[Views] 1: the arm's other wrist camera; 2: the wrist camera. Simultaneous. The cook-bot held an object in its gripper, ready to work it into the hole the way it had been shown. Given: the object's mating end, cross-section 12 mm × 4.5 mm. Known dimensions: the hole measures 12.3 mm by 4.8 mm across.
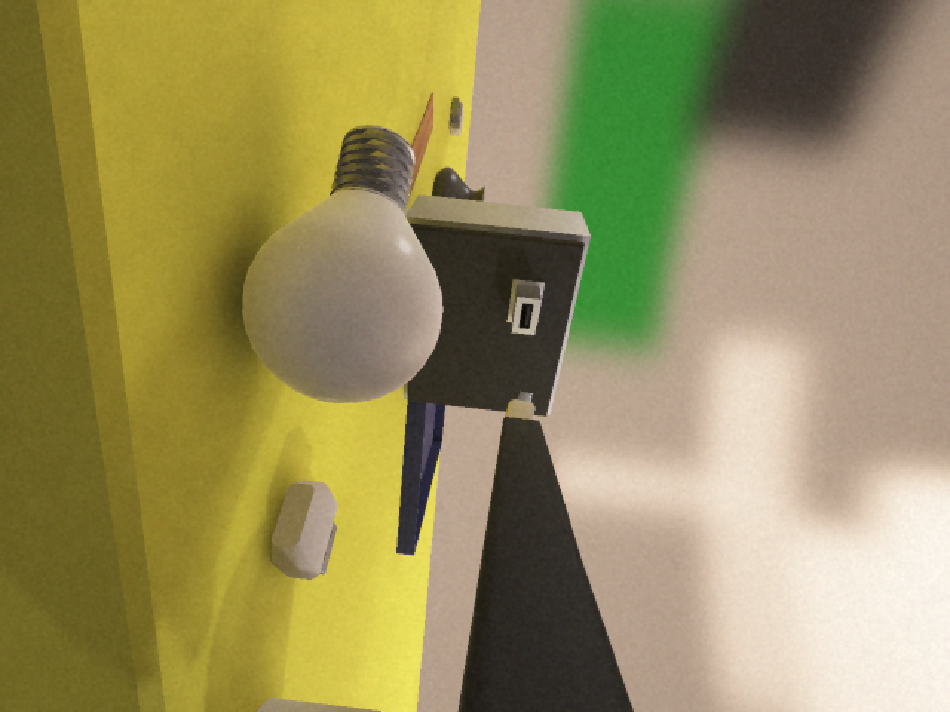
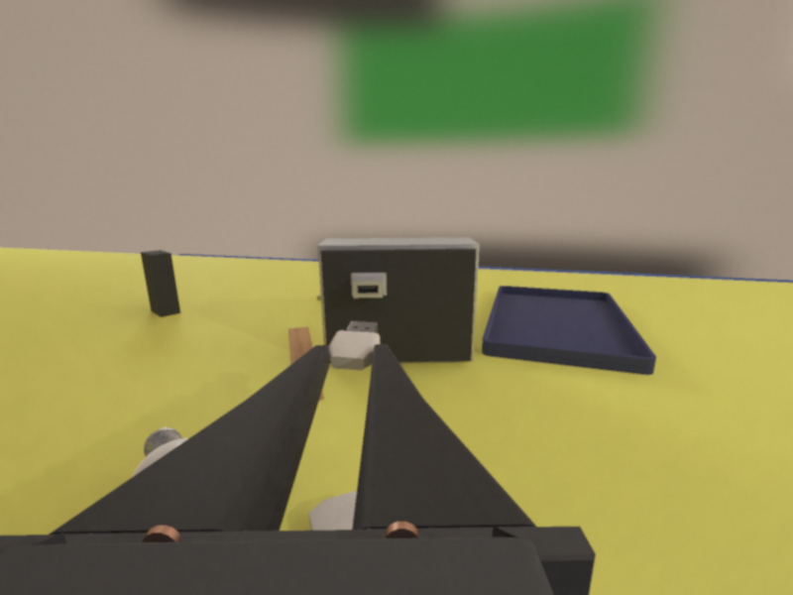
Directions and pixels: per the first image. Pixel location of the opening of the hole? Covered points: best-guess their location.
(526, 316)

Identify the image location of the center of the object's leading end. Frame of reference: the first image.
(523, 407)

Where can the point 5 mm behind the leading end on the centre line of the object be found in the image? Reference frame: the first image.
(521, 414)

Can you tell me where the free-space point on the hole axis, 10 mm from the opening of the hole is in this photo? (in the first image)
(526, 327)

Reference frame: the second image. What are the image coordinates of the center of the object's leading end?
(364, 326)

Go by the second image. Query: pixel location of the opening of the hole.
(367, 289)

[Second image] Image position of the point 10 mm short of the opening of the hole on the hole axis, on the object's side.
(366, 293)

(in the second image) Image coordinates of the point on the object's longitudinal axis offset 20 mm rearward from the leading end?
(353, 349)

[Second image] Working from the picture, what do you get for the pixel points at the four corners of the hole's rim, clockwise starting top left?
(357, 285), (377, 285), (378, 293), (357, 293)

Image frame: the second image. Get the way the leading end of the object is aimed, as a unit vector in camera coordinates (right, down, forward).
[0.15, -0.41, 0.90]

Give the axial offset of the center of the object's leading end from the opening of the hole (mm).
60.3

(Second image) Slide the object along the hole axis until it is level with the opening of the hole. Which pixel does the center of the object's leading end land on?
(370, 292)

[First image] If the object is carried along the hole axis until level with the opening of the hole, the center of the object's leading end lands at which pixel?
(521, 319)

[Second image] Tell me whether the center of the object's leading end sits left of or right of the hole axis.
right

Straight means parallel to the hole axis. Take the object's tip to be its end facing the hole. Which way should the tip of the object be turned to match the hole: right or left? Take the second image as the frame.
Left

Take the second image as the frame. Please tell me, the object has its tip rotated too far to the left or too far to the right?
Too far to the right.

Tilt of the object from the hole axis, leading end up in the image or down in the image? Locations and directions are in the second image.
up

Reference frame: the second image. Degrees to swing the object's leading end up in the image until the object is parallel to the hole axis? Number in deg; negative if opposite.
-9

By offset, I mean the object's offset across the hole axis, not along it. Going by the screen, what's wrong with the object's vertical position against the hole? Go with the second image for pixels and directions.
It's low

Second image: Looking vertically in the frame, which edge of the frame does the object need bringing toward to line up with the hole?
The top edge
